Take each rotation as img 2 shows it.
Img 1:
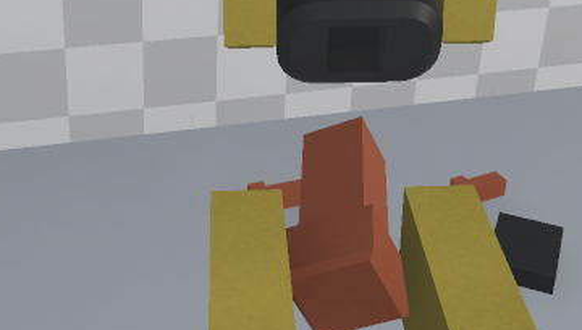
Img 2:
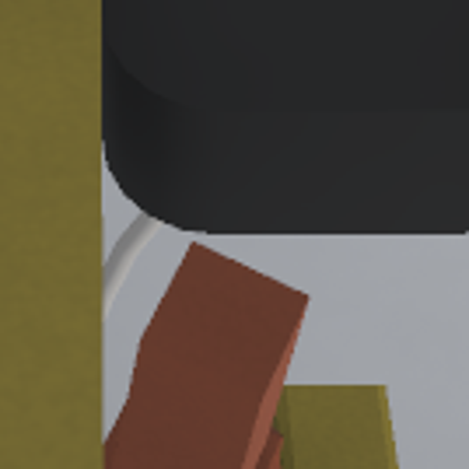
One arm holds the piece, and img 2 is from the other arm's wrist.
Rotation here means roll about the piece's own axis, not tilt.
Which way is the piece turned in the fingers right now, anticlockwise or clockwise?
clockwise
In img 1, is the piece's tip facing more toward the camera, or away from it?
away
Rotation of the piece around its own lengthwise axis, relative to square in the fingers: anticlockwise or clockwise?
clockwise
